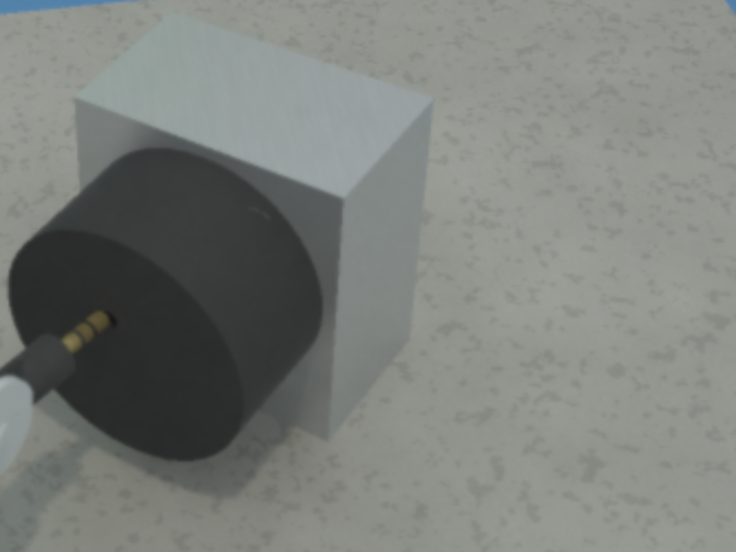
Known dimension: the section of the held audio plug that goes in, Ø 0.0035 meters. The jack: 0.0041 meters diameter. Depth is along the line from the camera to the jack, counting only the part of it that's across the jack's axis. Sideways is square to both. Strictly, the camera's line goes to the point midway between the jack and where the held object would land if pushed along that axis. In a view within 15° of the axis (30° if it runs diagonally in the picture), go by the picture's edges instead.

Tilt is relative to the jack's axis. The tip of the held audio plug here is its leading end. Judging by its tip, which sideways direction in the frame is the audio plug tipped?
Right
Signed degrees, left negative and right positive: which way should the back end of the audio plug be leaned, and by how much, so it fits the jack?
+5°
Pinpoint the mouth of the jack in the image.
(108, 319)
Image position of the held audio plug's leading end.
(103, 317)
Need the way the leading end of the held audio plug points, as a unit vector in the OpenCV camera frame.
[0.68, -0.45, 0.58]
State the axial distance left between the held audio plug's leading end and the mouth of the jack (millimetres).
1
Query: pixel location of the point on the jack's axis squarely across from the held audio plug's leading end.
(105, 323)
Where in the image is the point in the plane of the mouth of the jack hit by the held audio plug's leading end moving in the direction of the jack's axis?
(107, 313)
